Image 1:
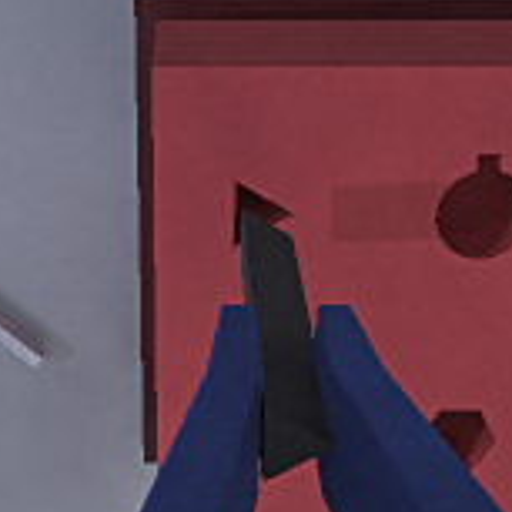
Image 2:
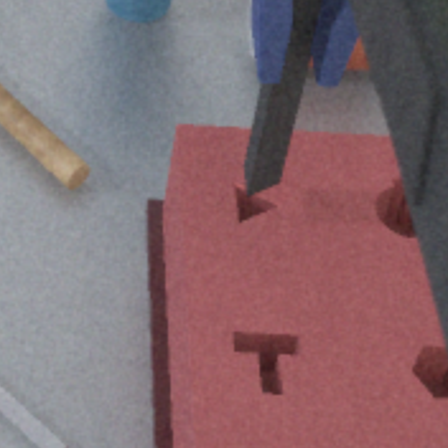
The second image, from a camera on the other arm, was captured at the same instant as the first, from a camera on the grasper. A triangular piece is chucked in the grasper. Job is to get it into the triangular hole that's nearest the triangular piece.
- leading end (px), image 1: [258, 236]
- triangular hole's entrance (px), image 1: [255, 215]
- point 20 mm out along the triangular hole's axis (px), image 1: [261, 262]
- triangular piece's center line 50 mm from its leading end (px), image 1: [279, 384]
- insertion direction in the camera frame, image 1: [0.00, -0.47, 0.88]
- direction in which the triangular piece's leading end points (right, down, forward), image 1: [0.00, -0.47, 0.88]
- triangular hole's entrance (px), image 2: [251, 203]
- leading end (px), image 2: [256, 182]
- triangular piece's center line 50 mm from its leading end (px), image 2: [292, 23]
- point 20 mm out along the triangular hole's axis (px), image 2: [264, 145]
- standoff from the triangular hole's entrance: 8.1 mm
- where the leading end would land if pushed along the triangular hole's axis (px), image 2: [251, 204]
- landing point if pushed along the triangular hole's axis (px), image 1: [255, 218]
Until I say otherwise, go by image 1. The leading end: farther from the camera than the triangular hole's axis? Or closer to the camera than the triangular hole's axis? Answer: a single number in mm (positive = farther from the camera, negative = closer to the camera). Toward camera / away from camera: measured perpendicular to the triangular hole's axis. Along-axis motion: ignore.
0.5
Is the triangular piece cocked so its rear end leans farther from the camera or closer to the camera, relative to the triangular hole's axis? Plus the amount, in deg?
0.0°
